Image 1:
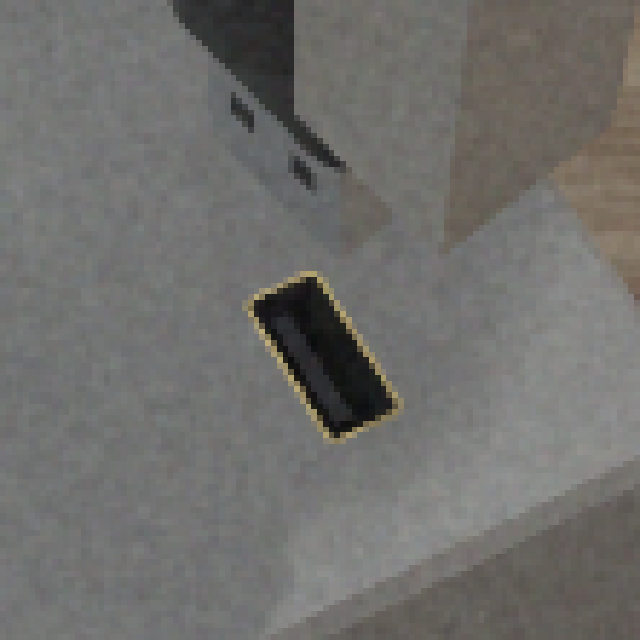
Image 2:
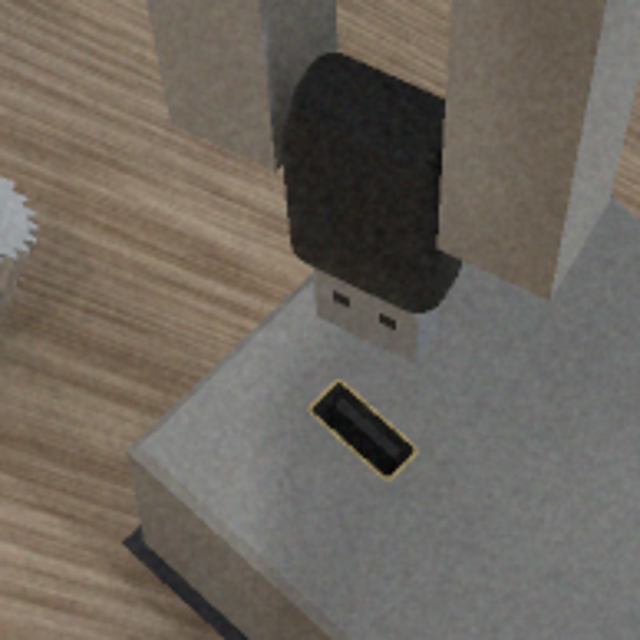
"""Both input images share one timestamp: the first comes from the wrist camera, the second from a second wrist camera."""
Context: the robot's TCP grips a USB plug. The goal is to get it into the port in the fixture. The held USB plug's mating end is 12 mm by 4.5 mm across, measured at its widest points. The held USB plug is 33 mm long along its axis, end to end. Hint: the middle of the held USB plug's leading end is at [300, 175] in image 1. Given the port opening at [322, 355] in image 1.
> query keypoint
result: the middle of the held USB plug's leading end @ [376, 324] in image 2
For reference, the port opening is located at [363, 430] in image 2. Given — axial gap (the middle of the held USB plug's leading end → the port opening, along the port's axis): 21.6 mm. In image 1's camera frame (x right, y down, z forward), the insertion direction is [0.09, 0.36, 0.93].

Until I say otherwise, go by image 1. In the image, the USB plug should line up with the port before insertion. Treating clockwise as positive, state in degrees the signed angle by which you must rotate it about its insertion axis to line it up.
+13°

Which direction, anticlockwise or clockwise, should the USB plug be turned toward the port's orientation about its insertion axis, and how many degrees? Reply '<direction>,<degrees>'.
clockwise,13

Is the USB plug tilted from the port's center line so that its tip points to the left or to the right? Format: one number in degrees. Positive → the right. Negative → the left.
-3

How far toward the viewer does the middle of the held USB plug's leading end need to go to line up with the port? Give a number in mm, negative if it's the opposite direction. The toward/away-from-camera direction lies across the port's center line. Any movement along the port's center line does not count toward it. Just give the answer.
-2.1

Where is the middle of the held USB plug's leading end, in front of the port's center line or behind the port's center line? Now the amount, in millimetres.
in front, 2.1 mm

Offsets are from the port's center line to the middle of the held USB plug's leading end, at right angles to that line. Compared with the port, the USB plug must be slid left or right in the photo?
Right

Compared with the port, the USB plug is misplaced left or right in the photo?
Left
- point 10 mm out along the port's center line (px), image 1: [316, 265]
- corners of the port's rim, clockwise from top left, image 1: [247, 304], [313, 273], [399, 408], [332, 441]
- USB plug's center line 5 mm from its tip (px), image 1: [301, 126]
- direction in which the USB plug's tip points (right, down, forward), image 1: [0.04, 0.26, 0.96]
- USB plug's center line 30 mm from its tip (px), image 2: [374, 130]
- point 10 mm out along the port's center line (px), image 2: [369, 392]
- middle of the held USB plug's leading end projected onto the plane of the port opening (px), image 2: [361, 412]
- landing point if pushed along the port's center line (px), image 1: [315, 382]

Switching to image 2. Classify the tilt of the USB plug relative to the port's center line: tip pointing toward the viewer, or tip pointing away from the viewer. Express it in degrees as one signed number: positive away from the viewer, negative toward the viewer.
-3

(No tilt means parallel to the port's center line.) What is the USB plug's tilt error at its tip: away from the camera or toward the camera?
The tip is off by 3° toward the camera.

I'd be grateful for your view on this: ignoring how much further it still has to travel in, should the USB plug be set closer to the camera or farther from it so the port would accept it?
closer

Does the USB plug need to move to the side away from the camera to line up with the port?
No
